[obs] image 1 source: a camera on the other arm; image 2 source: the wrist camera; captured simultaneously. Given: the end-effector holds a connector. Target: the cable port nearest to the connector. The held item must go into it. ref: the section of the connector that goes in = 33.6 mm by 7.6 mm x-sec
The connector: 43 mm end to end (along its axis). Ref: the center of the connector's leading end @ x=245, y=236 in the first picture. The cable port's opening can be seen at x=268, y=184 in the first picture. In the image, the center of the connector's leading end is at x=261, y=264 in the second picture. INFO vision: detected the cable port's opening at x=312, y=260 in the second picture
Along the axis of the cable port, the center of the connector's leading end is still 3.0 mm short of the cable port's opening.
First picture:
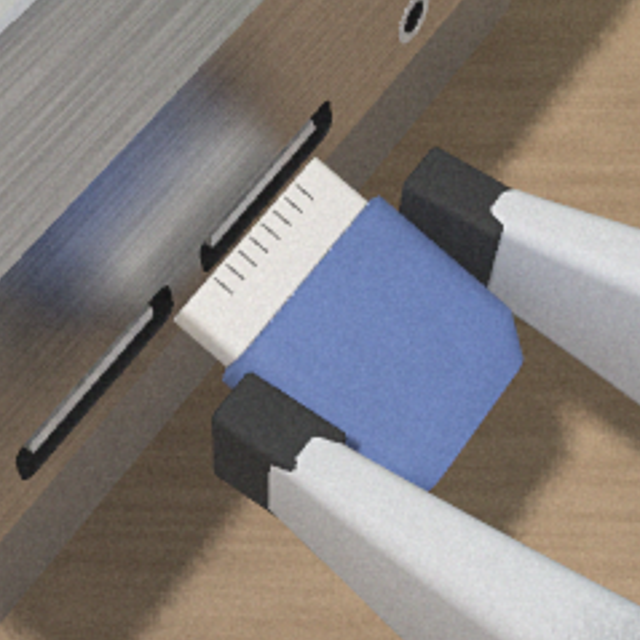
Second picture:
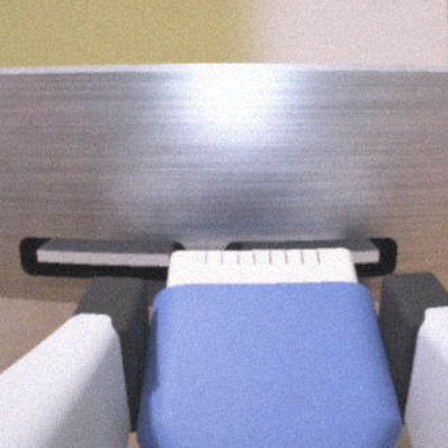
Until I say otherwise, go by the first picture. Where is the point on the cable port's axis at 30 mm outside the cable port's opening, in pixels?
x=439, y=271
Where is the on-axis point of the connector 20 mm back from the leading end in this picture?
x=348, y=325
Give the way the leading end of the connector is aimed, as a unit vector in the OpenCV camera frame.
[-0.75, -0.66, 0.03]
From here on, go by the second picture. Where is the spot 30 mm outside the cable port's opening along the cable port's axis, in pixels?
x=341, y=324
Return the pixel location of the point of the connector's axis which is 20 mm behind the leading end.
x=265, y=350
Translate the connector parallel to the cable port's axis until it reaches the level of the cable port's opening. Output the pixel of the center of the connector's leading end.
x=260, y=259
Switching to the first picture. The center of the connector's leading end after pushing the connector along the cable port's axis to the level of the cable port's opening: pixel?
x=229, y=227
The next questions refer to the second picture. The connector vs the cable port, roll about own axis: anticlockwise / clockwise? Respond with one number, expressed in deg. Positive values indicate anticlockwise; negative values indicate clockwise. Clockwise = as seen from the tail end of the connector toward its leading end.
0
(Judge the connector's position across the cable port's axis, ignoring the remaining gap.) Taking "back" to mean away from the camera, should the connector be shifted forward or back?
back
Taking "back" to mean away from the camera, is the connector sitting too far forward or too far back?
too far forward
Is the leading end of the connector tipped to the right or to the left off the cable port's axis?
right
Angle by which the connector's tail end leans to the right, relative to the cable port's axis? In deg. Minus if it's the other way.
-8
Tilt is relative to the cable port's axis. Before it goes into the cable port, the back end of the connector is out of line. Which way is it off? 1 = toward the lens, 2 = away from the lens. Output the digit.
2
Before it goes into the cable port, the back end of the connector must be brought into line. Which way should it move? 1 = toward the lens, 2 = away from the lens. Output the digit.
1
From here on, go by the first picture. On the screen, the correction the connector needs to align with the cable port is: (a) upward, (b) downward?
(a) upward
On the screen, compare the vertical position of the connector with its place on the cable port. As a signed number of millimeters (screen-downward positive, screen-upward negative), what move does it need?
-8.5 mm
